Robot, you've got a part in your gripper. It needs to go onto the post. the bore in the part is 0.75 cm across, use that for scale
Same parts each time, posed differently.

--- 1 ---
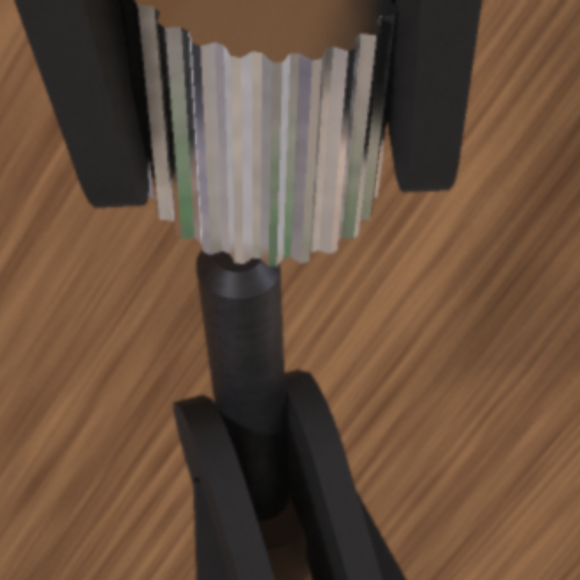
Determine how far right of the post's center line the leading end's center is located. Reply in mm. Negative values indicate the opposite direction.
2
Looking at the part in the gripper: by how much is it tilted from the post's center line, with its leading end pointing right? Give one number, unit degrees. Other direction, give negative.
-3
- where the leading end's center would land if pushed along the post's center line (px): (265, 253)

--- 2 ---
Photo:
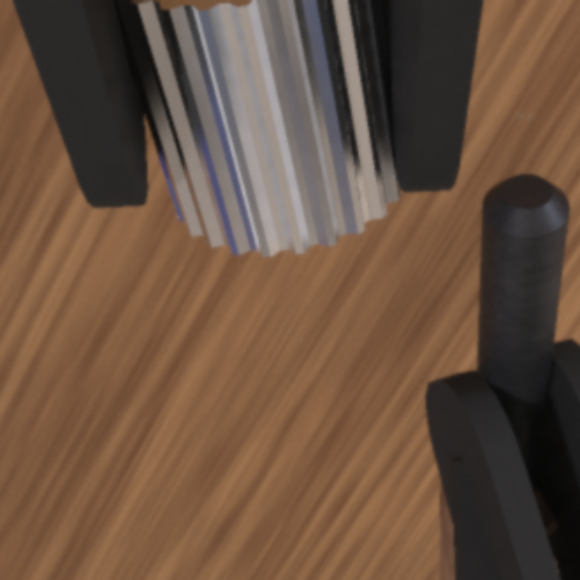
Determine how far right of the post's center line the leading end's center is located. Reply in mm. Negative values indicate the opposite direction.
-19
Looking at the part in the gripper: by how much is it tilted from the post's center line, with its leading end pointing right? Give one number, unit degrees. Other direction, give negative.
5
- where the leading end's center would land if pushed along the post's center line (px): (293, 202)

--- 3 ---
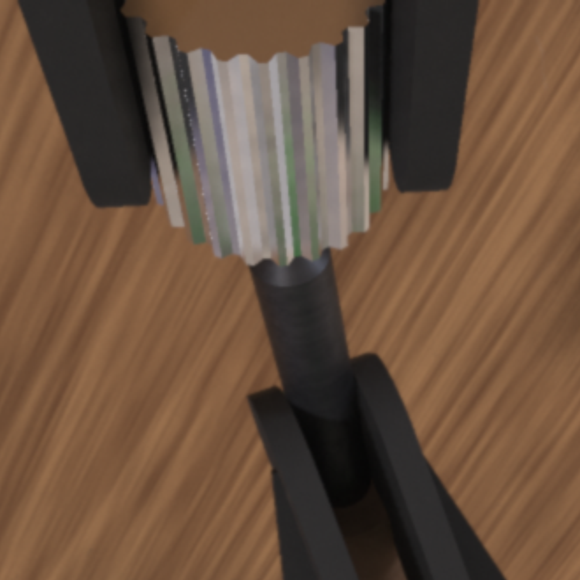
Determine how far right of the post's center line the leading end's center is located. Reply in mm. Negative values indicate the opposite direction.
0
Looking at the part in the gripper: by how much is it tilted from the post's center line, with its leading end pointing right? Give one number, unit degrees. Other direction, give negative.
-5
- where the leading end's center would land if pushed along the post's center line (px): (286, 240)

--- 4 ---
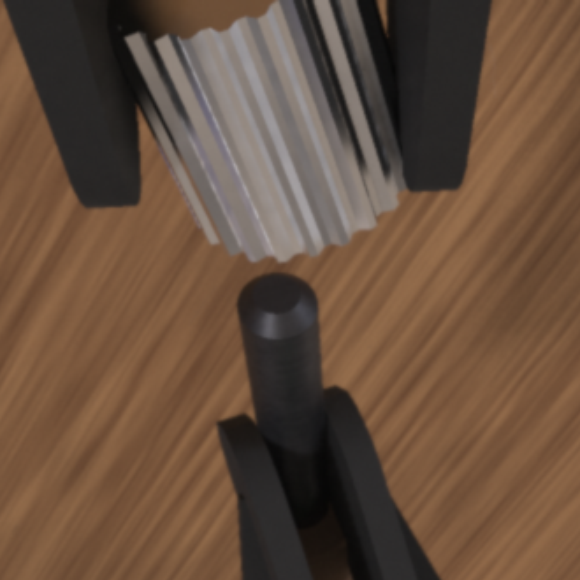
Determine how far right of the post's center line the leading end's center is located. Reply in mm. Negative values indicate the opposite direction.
3
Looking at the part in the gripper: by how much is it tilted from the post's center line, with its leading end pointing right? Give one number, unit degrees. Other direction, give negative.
15
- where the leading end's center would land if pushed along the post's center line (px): (311, 278)
